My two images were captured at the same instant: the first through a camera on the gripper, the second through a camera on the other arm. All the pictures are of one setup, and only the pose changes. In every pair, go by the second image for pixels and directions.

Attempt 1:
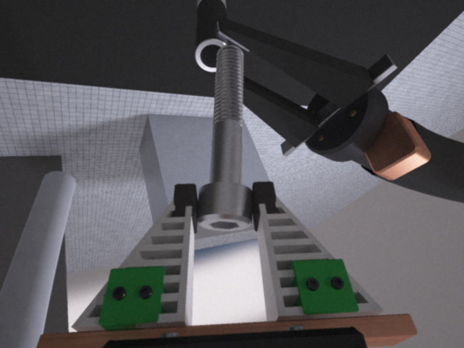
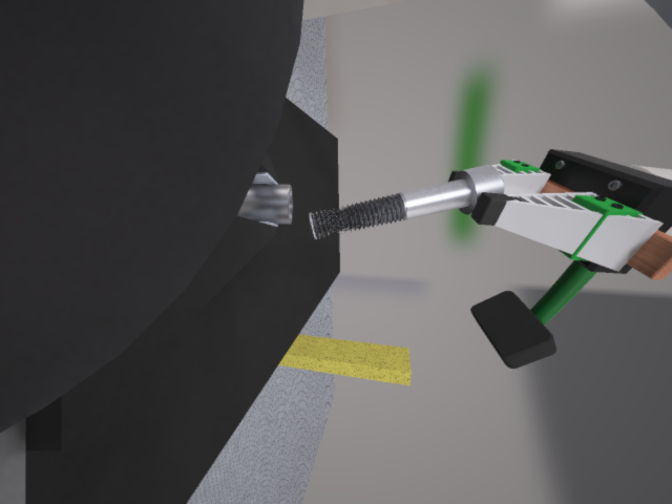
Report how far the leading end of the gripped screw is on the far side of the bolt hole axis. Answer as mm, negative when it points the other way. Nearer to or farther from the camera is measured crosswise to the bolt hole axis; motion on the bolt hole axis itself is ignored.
-5.3

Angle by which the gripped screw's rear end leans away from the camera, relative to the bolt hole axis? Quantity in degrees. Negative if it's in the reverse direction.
-2

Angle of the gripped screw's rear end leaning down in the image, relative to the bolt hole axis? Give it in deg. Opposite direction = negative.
-13

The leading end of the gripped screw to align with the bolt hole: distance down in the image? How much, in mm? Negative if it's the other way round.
-12.2

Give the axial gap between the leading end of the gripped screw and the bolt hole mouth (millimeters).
12.5 mm

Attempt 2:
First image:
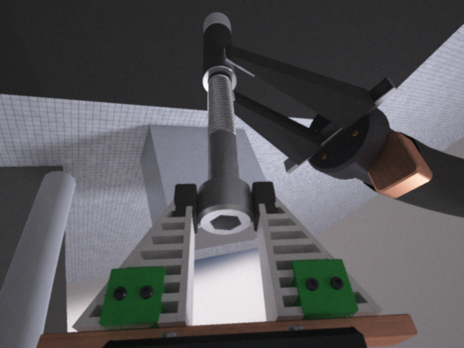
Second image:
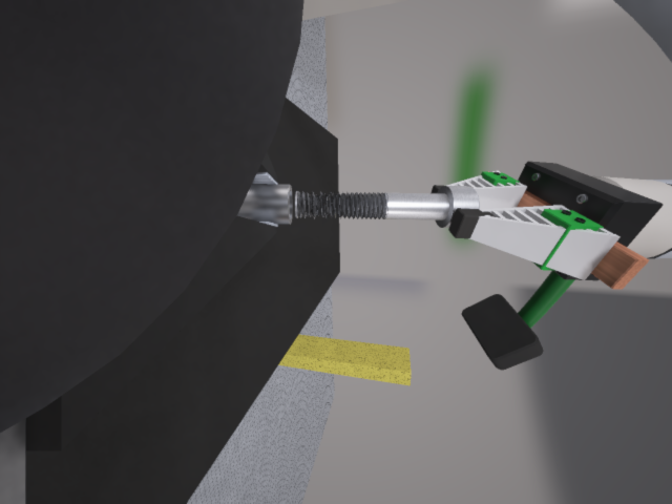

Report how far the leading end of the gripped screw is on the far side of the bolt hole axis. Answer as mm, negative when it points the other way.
0.0

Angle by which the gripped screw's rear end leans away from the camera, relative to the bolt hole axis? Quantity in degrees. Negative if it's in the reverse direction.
0

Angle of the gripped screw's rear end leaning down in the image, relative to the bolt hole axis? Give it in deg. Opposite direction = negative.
0

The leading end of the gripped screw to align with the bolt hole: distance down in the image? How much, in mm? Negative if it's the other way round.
0.0

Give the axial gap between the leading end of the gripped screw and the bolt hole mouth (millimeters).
3.1 mm

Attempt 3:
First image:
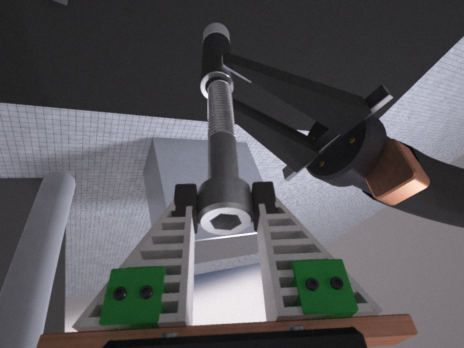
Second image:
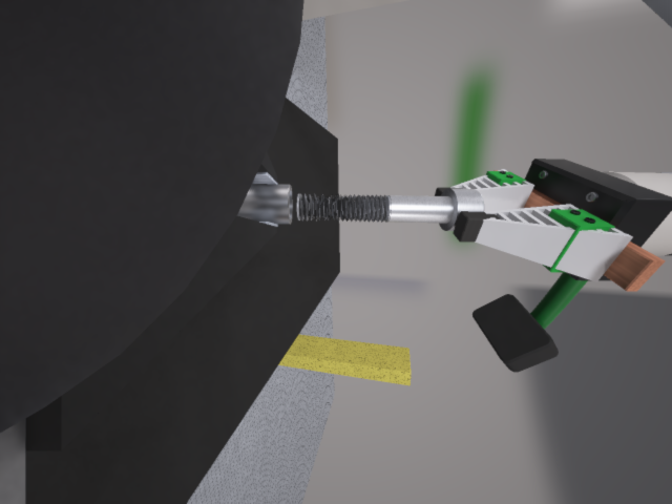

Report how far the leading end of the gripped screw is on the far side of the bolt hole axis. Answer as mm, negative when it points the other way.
-1.2

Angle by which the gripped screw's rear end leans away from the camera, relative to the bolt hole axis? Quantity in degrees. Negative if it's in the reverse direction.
-1

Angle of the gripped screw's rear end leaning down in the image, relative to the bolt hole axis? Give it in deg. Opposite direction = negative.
0

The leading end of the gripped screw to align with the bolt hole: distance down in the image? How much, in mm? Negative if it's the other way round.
-1.4

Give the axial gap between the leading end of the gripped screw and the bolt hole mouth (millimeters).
4.3 mm

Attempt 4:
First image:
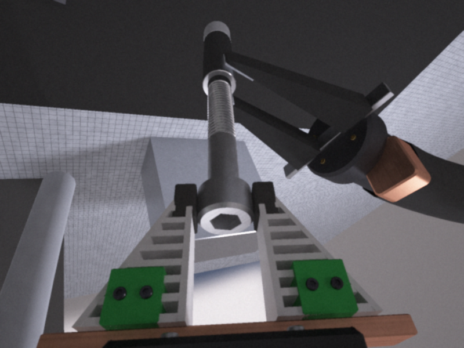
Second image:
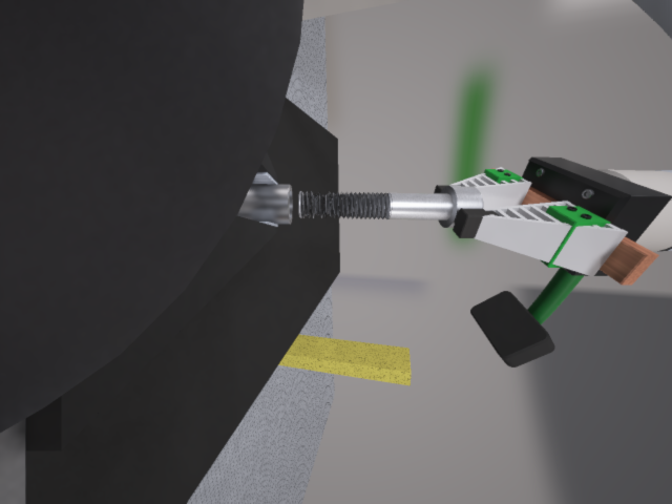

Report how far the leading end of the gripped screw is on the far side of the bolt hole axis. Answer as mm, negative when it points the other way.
0.0

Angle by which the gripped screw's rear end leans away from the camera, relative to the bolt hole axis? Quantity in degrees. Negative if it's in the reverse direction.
0

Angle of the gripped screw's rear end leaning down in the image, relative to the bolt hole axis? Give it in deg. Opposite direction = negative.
0

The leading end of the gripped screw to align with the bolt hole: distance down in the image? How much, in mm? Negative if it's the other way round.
0.0

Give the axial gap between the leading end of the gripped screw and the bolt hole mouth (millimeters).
5.1 mm
